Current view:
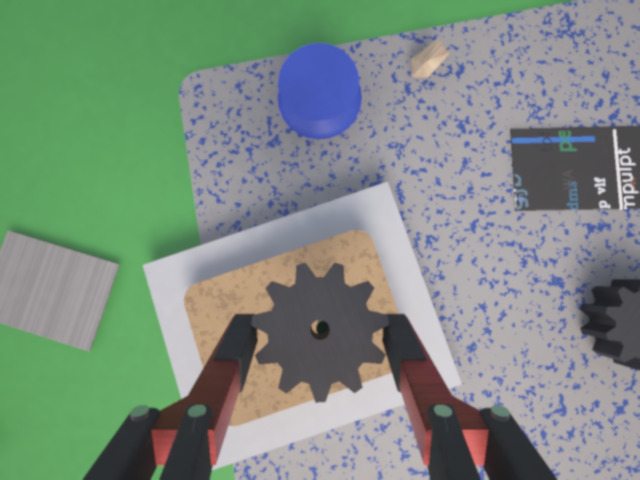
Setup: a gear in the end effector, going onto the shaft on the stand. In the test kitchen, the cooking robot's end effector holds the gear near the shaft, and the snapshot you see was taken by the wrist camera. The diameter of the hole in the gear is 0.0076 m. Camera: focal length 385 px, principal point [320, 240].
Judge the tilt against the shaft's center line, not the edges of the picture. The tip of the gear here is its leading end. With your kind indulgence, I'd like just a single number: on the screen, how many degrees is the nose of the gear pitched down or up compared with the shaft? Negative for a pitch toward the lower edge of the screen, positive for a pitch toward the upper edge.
-3°
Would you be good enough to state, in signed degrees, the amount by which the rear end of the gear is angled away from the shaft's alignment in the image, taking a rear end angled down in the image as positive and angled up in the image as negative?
-3°
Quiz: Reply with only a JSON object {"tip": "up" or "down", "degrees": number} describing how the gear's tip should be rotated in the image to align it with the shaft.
{"tip": "up", "degrees": 3}
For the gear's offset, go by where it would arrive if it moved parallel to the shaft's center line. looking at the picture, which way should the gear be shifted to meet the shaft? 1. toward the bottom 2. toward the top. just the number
1
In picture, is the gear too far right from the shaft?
No
